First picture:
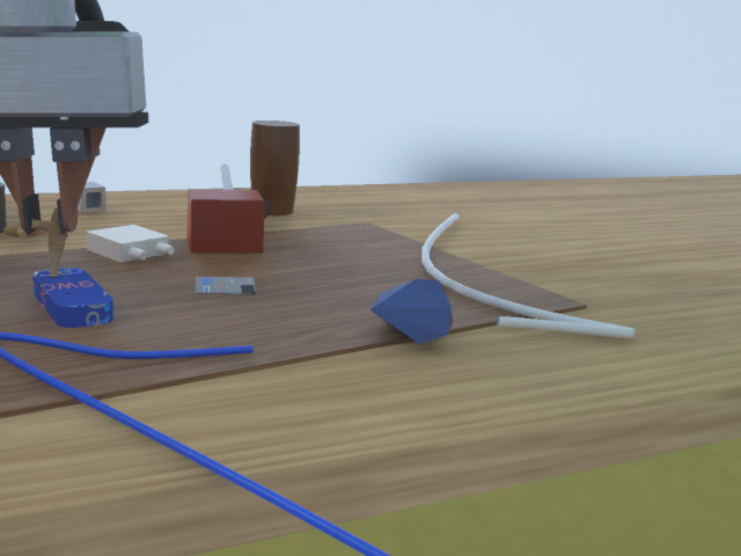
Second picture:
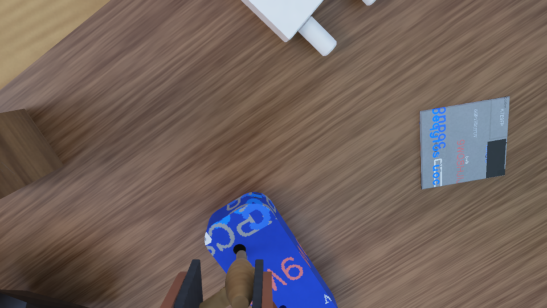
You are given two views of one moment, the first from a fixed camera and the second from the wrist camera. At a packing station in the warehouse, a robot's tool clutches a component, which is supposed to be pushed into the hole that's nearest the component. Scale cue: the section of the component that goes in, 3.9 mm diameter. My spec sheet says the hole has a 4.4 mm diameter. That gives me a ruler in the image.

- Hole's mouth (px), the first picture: x=54, y=276
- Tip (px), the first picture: x=54, y=276
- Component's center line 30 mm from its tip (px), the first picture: x=58, y=220
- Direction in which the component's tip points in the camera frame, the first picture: [-0.08, 1.00, 0.02]
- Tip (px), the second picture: x=241, y=255
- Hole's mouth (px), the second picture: x=239, y=249
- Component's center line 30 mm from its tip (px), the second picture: x=240, y=292
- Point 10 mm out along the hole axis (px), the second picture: x=238, y=266
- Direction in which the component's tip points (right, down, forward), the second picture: [-0.08, -0.03, 1.00]
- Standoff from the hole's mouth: 0.6 mm
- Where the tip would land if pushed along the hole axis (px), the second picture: x=241, y=254
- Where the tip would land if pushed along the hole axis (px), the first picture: x=54, y=277
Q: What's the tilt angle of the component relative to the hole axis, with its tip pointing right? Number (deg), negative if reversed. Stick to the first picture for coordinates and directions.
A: -5.8
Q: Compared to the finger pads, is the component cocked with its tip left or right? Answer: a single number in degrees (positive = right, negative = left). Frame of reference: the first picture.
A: -4.7
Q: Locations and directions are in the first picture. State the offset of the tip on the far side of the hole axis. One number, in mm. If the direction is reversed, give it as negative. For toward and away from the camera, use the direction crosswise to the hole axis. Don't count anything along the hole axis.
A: -2.1
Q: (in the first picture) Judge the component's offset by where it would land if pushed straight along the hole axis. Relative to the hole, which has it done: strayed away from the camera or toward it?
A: toward
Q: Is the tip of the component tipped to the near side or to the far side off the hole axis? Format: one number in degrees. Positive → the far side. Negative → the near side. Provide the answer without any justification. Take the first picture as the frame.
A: -13.5
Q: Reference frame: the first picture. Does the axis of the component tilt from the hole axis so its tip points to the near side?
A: Yes
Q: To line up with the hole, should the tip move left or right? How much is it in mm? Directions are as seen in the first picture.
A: 0.0 mm
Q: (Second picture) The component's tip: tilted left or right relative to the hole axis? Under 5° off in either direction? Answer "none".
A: none
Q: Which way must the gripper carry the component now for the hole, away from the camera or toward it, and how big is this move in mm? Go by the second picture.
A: Toward the camera, 1.9 mm.
